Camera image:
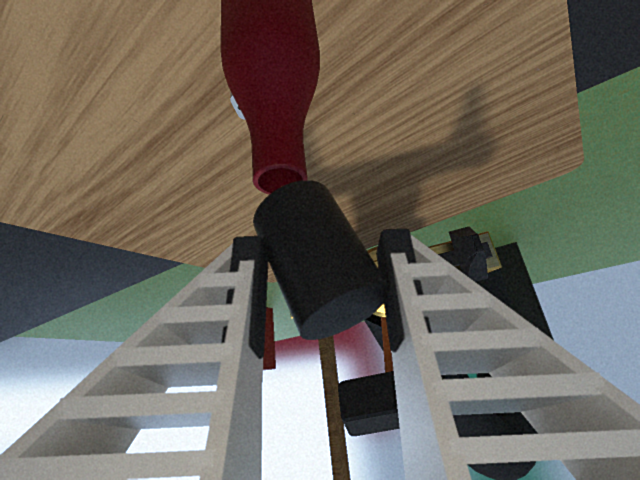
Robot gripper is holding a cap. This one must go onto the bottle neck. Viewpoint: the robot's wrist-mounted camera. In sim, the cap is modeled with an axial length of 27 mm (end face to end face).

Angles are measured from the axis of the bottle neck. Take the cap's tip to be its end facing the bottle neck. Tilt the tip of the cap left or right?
Right
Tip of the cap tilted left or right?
Left
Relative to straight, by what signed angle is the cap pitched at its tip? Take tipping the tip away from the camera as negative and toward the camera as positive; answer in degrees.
-11°
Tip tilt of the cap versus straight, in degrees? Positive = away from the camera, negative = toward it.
+11°
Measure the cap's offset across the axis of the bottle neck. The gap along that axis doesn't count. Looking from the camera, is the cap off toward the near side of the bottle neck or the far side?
Near side
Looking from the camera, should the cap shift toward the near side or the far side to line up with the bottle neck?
Far side
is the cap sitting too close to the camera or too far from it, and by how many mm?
too close to the camera, 5.0 mm
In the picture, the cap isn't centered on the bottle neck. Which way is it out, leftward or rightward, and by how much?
Rightward, 2.5 mm
